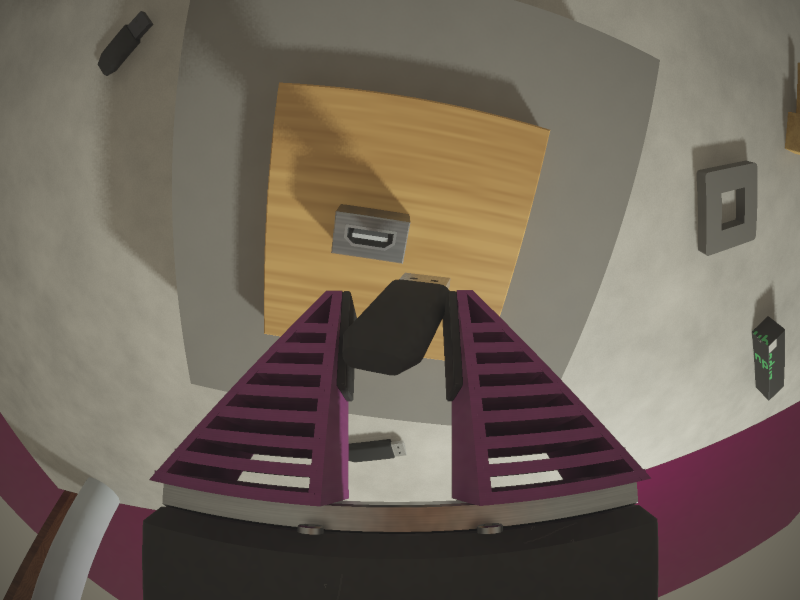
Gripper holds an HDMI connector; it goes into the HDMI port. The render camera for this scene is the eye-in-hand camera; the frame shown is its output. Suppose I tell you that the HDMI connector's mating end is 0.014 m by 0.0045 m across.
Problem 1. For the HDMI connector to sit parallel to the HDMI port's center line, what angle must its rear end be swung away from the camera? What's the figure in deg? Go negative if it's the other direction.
+2
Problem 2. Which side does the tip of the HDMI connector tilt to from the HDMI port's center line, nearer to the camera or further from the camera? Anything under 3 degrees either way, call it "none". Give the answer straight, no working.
none
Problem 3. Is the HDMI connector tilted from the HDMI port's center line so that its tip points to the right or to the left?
Right
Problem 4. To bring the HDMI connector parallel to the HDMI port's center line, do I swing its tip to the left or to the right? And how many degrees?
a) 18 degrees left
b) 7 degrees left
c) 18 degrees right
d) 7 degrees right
a
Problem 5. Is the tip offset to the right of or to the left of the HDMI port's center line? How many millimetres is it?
Right, 17.8 mm
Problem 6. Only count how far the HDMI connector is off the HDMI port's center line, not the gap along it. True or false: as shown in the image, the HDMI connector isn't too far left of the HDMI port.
True
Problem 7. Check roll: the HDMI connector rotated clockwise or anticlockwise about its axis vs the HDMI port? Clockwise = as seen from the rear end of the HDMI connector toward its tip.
Anticlockwise
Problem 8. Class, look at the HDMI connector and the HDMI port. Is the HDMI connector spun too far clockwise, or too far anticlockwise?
anticlockwise
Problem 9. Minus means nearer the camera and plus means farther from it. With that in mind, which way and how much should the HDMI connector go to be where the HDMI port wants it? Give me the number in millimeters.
-10.7 mm
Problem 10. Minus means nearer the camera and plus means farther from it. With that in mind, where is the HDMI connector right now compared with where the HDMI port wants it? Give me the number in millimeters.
+10.7 mm
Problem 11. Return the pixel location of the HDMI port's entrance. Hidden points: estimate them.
[369, 238]
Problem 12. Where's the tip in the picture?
[427, 281]
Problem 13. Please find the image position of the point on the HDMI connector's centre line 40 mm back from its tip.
[381, 347]
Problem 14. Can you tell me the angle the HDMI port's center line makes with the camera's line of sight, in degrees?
18 degrees
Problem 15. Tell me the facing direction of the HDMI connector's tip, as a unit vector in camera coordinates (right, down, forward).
[0.30, -0.39, 0.87]
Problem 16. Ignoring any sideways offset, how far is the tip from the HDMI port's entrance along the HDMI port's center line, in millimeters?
9.6 mm
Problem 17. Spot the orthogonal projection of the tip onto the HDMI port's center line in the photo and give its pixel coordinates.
[367, 247]
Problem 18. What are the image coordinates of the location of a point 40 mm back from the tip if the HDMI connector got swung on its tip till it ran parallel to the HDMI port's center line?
[440, 358]
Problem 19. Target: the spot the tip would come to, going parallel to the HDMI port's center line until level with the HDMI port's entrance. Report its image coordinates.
[425, 270]
